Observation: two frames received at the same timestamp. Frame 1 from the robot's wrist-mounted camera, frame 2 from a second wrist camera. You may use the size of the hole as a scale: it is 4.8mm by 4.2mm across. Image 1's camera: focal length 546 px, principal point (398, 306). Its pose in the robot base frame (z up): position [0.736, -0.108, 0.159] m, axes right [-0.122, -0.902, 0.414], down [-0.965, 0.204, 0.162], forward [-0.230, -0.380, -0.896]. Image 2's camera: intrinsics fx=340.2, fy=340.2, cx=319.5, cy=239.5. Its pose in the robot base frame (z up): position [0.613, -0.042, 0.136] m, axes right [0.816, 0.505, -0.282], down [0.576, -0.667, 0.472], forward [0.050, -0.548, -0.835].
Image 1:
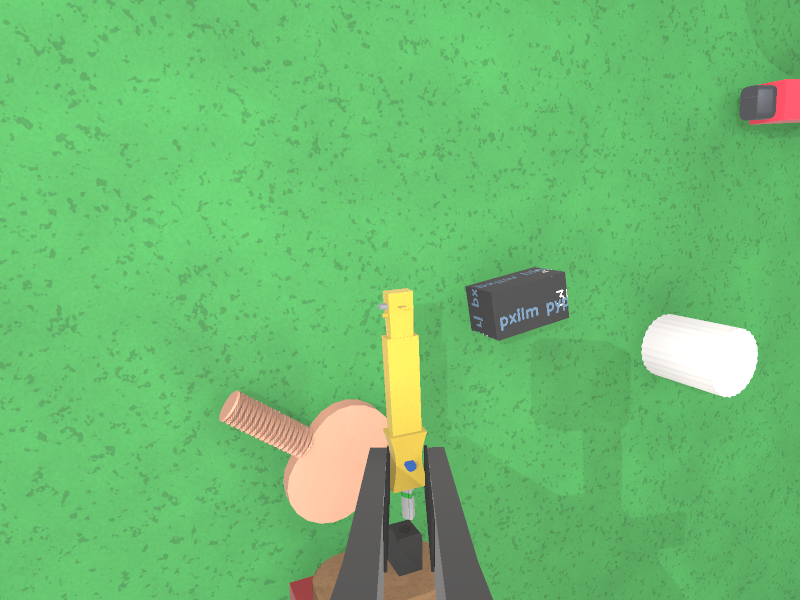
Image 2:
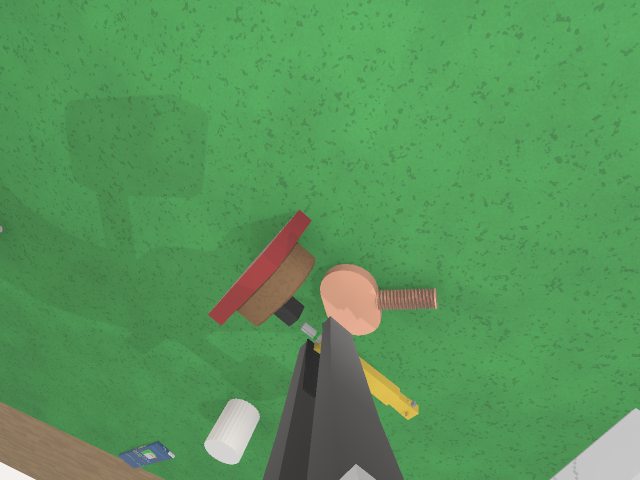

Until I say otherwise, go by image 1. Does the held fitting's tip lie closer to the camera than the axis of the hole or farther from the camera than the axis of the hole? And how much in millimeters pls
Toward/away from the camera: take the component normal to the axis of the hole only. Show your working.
Image 1: tip at (408, 515), hole at (404, 528)
Image 2: tip at (302, 325), hole at (297, 316)
Let g be the gap along the axis, d the offset away from image 1's camera, and s the offset to the right in image 1
s ≈ 1.4 mm
In image 1 it looks 3.6 mm out along the axis: 0.84 g + 0.54 d = 3.6
In image 2 it looks 4.4 mm out along the axis: 0.98 g - 0.2 d - 0.07 s = 4.4
Solving: g = 4.5 mm, d = -0.4 mm
=> 0.4 mm closer
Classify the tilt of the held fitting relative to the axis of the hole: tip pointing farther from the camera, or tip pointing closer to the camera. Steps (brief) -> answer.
If it were straight, the held fitting would be seen about 59° from end-on
It's seen about 56° from end-on
Its tail end leans 59 - 56 = 3° closer to the camera, so its tip points farther from the camera
=> farther
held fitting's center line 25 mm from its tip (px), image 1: (404, 439)
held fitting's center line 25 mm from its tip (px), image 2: (343, 357)
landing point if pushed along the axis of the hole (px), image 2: (295, 319)
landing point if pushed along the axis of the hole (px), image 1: (408, 529)
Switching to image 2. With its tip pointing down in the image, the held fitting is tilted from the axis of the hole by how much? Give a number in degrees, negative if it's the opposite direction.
1
